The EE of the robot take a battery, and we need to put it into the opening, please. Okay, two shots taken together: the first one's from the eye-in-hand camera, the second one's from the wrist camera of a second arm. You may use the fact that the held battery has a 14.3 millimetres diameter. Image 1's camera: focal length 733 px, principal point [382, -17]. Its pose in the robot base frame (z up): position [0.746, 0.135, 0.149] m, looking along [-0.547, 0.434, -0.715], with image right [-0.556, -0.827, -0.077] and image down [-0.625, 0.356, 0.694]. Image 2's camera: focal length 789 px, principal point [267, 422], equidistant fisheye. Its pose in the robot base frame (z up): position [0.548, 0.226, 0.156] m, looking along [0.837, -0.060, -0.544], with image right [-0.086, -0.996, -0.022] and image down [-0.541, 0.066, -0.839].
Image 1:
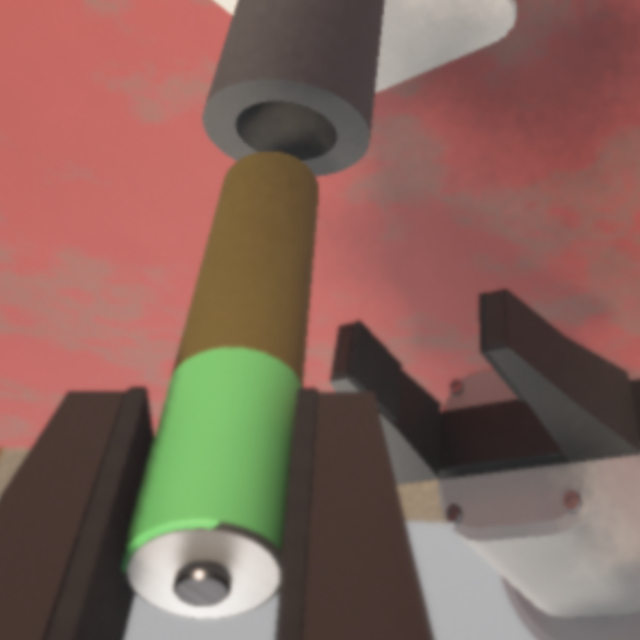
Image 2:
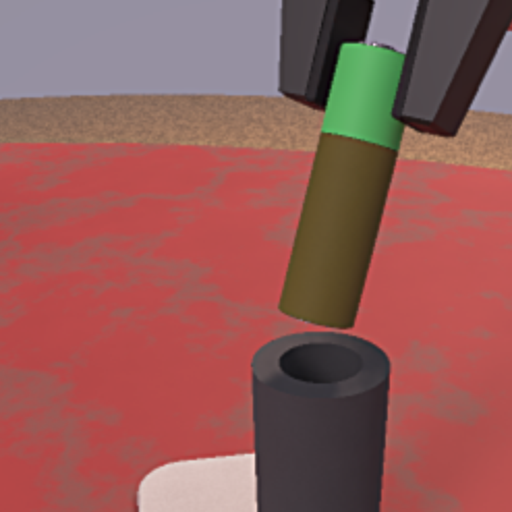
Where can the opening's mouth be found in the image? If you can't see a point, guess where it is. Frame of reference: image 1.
[286, 132]
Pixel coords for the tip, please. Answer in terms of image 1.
[271, 189]
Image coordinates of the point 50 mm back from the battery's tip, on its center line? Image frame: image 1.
[204, 575]
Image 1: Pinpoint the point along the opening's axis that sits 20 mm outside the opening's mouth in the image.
[261, 254]
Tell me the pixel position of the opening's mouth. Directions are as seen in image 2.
[320, 362]
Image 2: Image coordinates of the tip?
[315, 318]
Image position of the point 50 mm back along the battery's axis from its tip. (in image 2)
[381, 53]
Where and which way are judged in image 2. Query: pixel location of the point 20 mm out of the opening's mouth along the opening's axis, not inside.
[322, 263]
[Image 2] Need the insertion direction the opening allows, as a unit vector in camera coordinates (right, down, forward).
[0.02, 0.84, 0.54]
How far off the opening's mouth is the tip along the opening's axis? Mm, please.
9 mm
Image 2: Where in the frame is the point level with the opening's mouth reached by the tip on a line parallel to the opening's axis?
[315, 363]
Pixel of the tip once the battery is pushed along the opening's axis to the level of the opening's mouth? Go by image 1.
[282, 135]
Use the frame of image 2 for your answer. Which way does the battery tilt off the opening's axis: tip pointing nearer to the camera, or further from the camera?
Nearer
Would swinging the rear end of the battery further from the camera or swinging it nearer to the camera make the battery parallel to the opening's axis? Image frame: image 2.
Nearer
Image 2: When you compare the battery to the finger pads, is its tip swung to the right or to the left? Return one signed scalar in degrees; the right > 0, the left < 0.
0
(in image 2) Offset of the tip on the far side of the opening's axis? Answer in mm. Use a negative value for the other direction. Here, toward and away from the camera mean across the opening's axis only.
-1
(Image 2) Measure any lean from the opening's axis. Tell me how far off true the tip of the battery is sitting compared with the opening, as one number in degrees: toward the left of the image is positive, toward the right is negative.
13°
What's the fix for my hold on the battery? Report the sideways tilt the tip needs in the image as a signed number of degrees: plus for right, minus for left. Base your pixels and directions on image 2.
13°
